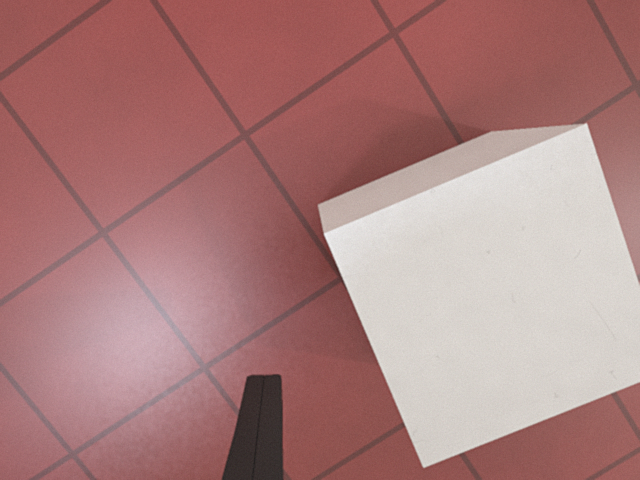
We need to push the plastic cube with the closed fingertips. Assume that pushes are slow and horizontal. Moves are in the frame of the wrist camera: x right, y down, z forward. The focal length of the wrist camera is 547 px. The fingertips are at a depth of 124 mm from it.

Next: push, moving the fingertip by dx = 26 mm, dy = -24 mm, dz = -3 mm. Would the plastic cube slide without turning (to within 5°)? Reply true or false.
false

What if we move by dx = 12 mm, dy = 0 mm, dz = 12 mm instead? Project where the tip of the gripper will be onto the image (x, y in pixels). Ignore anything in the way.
(317, 371)

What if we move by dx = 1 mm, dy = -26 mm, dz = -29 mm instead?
(257, 280)

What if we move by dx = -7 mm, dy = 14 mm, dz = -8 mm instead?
(226, 462)

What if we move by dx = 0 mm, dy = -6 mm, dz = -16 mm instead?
(257, 376)

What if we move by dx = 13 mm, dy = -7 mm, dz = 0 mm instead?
(324, 352)

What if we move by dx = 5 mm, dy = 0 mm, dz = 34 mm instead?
(294, 353)
